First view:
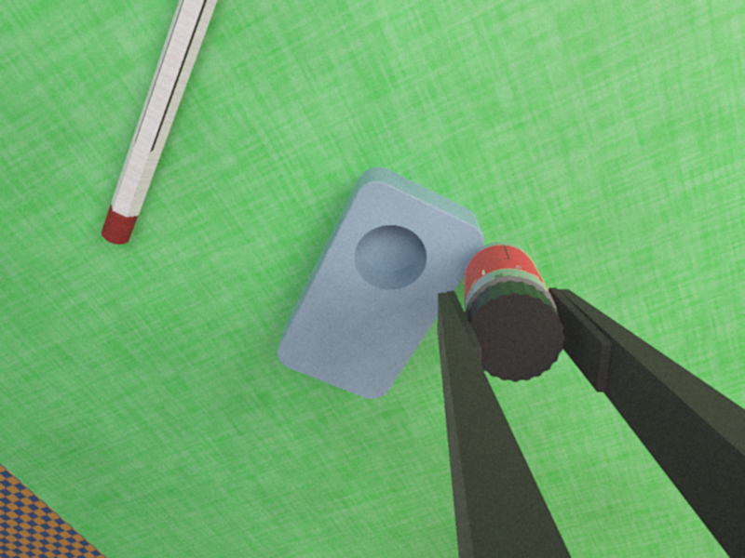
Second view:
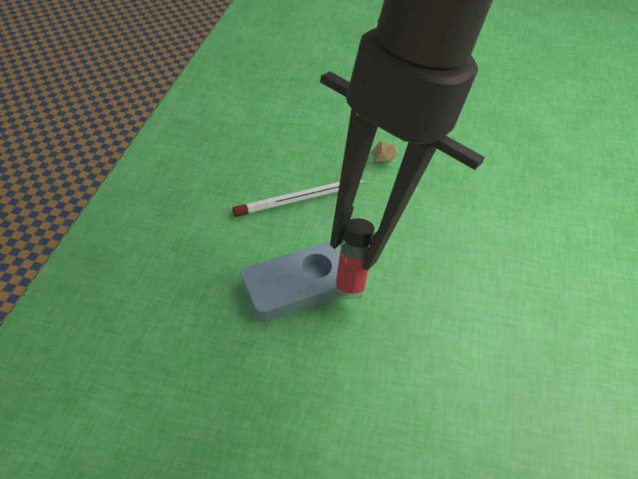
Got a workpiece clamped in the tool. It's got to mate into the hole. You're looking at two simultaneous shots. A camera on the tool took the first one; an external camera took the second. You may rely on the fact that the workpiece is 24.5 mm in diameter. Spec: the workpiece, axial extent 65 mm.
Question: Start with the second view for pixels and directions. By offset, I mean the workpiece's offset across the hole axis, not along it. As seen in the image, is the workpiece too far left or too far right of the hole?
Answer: Too far right
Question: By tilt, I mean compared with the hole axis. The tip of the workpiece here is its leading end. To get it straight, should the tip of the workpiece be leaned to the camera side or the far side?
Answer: Lean it 16.3° to the far side.
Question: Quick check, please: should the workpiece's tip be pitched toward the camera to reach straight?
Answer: No
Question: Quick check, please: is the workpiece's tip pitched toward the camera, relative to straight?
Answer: Yes
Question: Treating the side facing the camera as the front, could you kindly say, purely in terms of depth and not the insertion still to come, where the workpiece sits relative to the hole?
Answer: In front of it
